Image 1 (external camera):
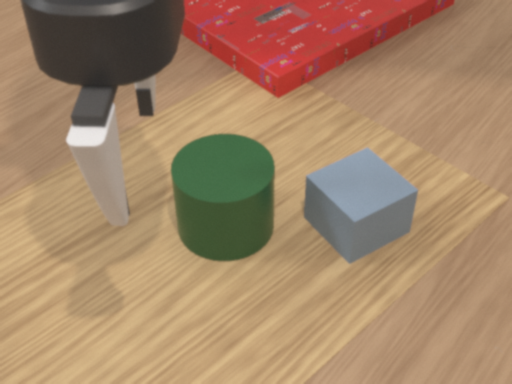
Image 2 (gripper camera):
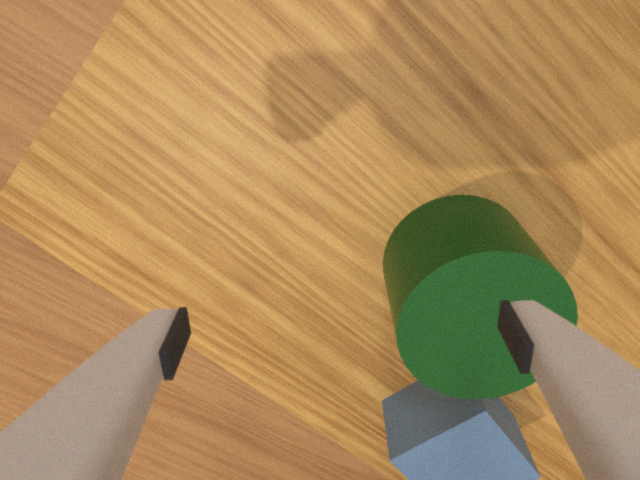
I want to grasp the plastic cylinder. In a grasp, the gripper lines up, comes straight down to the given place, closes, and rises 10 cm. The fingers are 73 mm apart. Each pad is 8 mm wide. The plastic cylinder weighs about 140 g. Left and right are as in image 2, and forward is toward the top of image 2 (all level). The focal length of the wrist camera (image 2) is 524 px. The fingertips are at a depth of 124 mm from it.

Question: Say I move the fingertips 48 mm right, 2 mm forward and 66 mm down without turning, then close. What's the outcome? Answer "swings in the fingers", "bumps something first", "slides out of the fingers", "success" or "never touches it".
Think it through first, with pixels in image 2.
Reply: Open fingertips: (371, 207) and (582, 201)
Their height above the table: 30 mm
Way in: clear.
Between the pads: nothing. They close 4 mm to the side of it.
Answer: never touches it
